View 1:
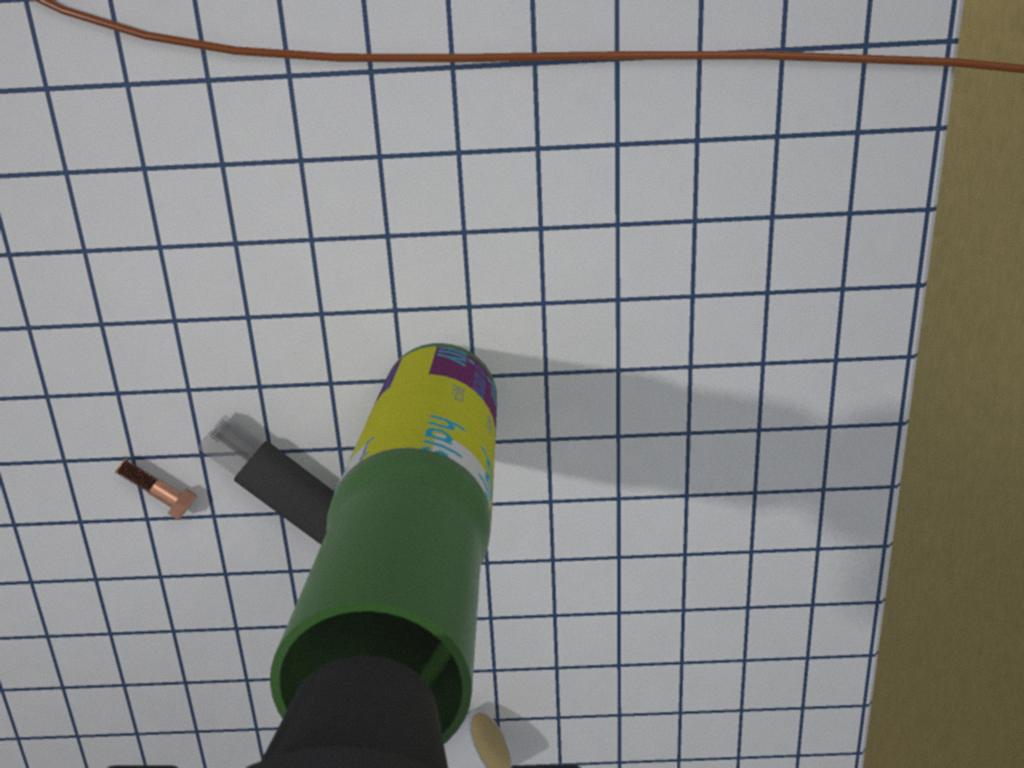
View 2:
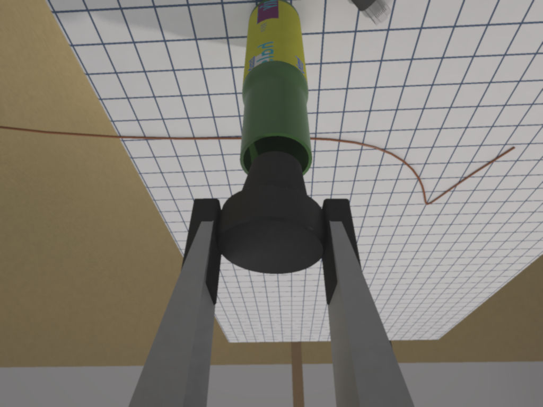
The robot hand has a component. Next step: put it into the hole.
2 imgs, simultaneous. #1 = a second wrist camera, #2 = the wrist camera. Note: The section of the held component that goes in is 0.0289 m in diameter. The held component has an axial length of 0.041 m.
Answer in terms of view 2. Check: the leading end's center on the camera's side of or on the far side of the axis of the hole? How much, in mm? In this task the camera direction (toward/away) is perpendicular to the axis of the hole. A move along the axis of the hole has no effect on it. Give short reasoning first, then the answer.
View 2: leading end at [276, 169], hole at [276, 161]
View 1: leading end at [365, 714], hole at [371, 687]
Let g be the gap along the axis, d the offset away from view 2's camera, and s the offset to the right in view 2
s ≈ 0.0 mm
In view 2 it looks 3.9 mm out along the axis: 0.71 g + 0.71 d = 3.9
In view 1 it looks 3.9 mm out along the axis: 0.67 g - 0.72 d + 0.2 s = 3.9
Solving: g = 5.7 mm, d = -0.2 mm
=> Camera's side, 0.2 mm
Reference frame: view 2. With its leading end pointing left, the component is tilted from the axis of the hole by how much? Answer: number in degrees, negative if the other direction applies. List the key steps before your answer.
Leading end at [276, 169]
30 mm back along its center line: [272, 226]
If it were straight, that would be at [276, 226]
The difference has a component of 4.8 px left
At about 2.58 px/mm, that's 4.8 / 2.58 = 1.9 mm
Its tail end leans asin(1.9 / 30) = 4° that way, so its leading end points right
=> -4
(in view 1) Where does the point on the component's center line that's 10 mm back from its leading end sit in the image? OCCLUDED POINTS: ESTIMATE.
[357, 765]
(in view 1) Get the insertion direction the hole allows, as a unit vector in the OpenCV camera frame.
[0.00, -0.34, 0.94]
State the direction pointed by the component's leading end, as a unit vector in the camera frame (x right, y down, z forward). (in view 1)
[-0.06, -0.34, 0.94]
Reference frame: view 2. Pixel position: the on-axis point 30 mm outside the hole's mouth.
[276, 214]
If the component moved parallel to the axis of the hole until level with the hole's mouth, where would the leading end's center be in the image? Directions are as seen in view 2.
[276, 160]
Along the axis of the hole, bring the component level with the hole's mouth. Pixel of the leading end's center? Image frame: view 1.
[371, 688]
